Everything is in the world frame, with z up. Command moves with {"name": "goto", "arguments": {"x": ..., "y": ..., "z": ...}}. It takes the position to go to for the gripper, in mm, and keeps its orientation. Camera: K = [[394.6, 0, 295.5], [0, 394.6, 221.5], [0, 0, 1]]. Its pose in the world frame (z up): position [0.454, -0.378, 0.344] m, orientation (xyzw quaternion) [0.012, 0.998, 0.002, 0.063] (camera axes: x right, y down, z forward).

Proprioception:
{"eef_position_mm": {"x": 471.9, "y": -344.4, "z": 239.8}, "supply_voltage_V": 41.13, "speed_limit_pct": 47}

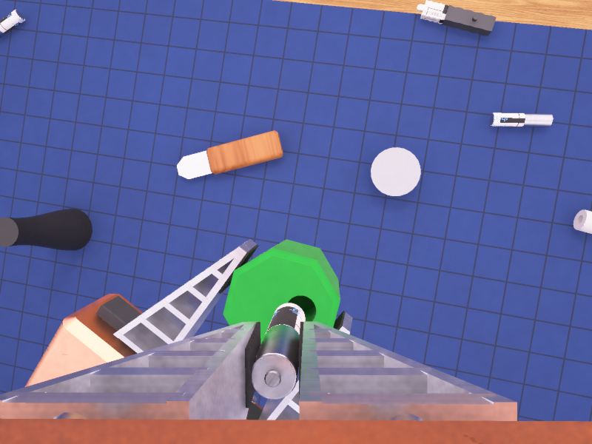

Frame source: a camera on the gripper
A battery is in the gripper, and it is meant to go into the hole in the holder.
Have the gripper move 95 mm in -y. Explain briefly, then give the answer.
Now at {"x": 471.9, "y": -344.4, "z": 239.8}
Move by {"x": 0.0, "y": -95.0, "z": 0.0}
x: 471.9 + 0.0 = 471.9
y: -344.4 - 95.0 = -439.4
z: 239.8 + 0.0 = 239.8
So: {"name": "goto", "arguments": {"x": 471.9, "y": -439.4, "z": 239.8}}

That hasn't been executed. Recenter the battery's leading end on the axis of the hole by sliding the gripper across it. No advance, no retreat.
{"name": "goto", "arguments": {"x": 469.0, "y": -343.9, "z": 239.7}}
